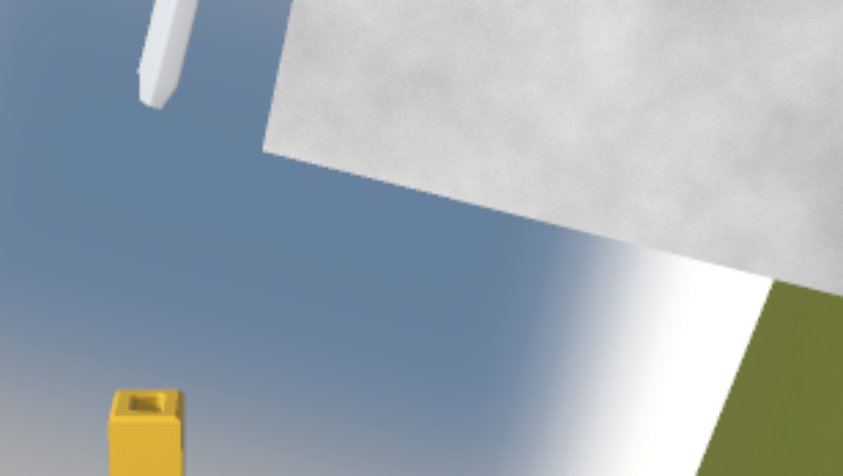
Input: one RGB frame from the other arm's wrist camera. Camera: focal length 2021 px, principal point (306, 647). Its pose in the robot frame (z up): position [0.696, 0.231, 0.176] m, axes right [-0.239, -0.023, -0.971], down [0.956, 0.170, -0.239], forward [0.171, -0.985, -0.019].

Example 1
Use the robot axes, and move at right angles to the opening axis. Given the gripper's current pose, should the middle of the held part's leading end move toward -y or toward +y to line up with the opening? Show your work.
Move to the right ≈ -0.6 mm, along [-0.24, -0.10, -0.96]
Move away from the viewer ≈ 3.8 mm, along [-0.18, -0.97, 0.14]
y: -0.6 × -0.1 + 3.8 × -0.97 = -3.6 mm
Answer: -y

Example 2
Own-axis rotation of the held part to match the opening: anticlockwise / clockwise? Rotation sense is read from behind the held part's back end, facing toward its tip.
Clockwise

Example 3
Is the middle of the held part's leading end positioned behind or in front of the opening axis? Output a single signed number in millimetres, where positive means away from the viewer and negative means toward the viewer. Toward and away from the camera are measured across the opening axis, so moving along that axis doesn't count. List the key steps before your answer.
Tip at (150, 104), opening at (147, 402)
Gap along the axis ≈ 20.9 mm
Pushed straight in, it lands at (155, 416)
Its miss has a component of 14.0 px toward the viewer
Scale that way ≈ 3.72 px/mm
Offset = 14.0 / 3.72 = 3.8 mm
Answer: -3.8

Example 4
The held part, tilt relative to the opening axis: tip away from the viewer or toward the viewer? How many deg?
1° away

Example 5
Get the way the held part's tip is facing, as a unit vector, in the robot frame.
[0.98, -0.19, 0.05]

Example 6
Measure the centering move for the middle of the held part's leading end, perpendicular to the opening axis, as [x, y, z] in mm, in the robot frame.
[-0.5, -3.6, 1.1]

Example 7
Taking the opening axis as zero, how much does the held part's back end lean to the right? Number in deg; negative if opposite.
15

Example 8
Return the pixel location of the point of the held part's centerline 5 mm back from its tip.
(169, 27)

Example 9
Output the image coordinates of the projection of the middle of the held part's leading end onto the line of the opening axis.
(141, 97)
